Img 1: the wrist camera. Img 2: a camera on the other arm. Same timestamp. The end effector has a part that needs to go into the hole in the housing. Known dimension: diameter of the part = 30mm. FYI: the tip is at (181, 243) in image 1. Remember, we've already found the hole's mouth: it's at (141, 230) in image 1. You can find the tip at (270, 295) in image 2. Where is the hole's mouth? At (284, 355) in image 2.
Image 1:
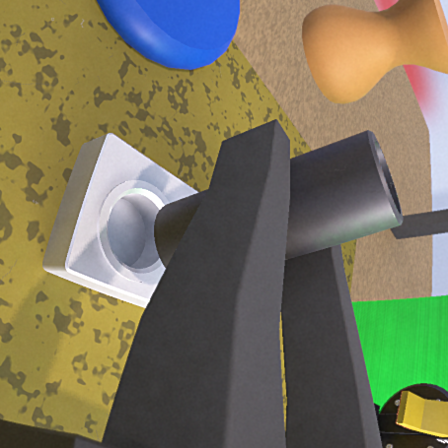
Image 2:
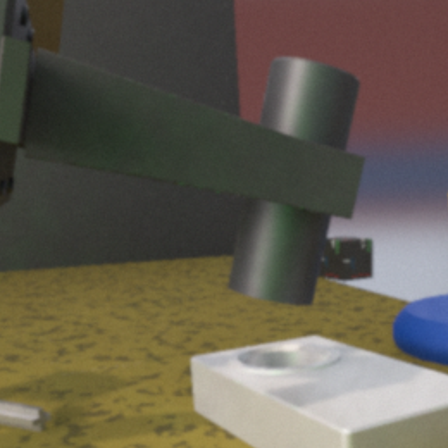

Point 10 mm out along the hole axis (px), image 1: (157, 228)
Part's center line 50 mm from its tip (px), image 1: (310, 202)
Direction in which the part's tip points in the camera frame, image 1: [-0.91, 0.33, 0.26]
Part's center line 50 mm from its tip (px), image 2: (300, 149)
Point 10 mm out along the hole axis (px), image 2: (283, 328)
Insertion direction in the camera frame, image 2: [0.03, 0.97, 0.24]
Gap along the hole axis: 22.8 mm
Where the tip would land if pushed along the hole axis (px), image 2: (273, 359)
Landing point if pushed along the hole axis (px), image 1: (142, 246)
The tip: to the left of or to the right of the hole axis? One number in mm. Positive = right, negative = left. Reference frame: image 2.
-3.9
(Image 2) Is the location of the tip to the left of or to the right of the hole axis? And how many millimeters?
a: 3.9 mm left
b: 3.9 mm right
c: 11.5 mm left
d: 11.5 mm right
a
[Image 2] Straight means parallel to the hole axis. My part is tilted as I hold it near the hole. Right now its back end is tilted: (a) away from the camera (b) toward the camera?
a
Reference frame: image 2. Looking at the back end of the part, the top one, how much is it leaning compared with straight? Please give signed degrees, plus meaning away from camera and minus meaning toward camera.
+2.0°
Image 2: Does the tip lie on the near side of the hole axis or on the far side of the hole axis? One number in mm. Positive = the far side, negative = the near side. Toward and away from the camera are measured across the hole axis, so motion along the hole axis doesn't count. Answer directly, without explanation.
-4.8
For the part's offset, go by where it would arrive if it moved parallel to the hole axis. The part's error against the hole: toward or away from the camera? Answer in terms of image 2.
Toward
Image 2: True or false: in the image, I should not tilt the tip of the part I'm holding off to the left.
True
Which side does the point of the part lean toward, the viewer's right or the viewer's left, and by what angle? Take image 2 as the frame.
The viewer's left, 14.4°
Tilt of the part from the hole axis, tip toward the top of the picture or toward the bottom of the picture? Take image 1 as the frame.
Down
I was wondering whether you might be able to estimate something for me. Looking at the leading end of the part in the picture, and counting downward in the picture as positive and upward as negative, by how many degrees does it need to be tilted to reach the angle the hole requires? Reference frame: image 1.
-9.9°
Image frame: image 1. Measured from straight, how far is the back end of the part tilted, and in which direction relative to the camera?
10.6°, away from the camera
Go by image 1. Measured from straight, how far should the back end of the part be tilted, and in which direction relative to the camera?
10.6°, toward the camera
